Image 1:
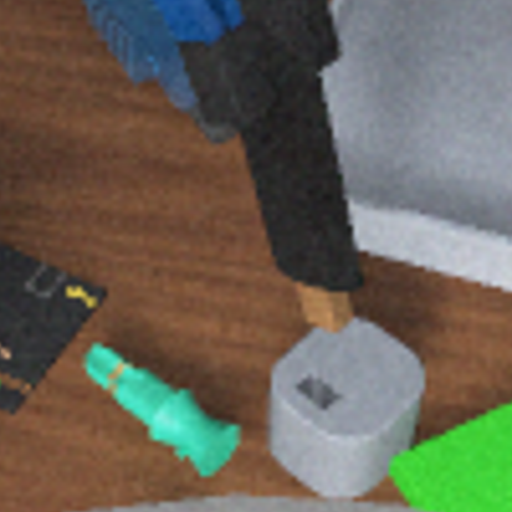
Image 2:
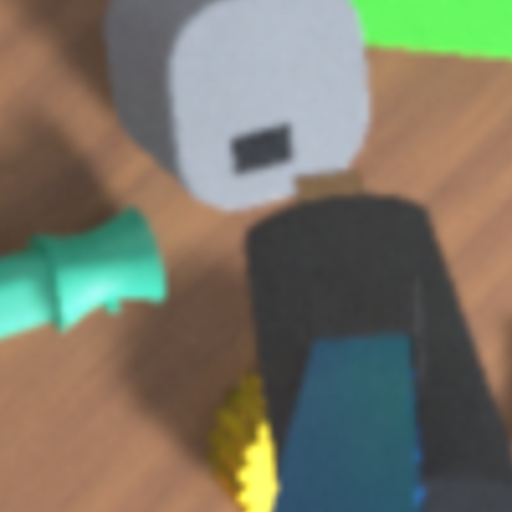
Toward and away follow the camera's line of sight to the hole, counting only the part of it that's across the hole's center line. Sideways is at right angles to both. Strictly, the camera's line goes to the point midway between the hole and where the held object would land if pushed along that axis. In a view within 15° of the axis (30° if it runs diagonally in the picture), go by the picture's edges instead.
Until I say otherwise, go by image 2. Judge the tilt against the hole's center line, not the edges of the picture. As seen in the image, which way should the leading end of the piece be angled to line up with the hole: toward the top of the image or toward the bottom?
bottom
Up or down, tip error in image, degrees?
Up 15°
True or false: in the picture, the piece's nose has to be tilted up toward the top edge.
False
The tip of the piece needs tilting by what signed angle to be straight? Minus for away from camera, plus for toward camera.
+15°
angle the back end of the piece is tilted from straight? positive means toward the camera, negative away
+15°
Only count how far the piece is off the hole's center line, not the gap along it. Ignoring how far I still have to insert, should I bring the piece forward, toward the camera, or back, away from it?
I should bring it back.
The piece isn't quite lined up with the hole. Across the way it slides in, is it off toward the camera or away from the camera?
toward
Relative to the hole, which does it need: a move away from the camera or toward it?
away
